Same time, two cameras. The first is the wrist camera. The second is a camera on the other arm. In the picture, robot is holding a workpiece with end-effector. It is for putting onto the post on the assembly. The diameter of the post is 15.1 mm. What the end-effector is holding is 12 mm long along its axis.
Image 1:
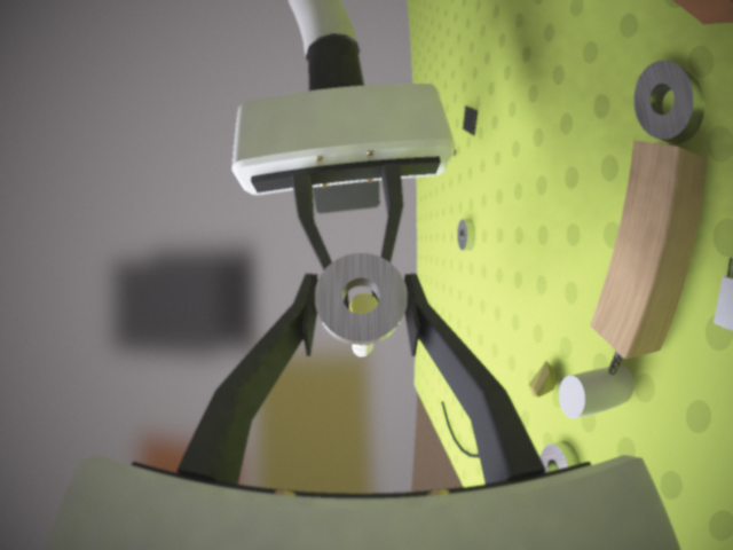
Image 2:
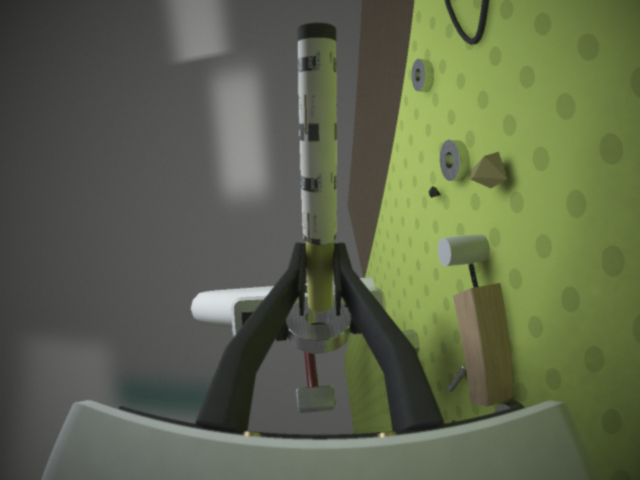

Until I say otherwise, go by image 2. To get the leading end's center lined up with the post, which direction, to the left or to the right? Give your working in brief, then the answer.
Leading end at [318, 317], post at [320, 305]
Gap along the axis ≈ 9.7 mm
Pushed straight on, it lands at [318, 305]
Its miss has a component of 2.7 px to the left
Scale that way ≈ 1.63 px/mm
Offset = 2.7 / 1.63 = 1.7 mm
So: right
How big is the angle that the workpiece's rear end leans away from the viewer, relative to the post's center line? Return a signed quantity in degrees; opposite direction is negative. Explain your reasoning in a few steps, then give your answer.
Leading end at [318, 317]
10 mm back along its center line: [318, 328]
If it were straight, that would be at [318, 328]
The difference has a component of 0.0 px away from the viewer
At about 1.02 px/mm, that's 0.0 / 1.02 = 0.0 mm
Its rear end leans asin(0.0 / 10) = 0° that way
So: 0
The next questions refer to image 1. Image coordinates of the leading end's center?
[361, 302]
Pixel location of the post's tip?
[364, 306]
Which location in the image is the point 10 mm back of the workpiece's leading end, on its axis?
[361, 296]
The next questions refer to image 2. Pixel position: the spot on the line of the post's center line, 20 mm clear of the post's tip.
[321, 329]
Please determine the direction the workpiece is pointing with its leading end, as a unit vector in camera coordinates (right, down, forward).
[-0.01, -0.90, -0.43]
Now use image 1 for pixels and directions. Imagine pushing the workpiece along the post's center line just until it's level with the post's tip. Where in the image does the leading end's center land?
[361, 307]
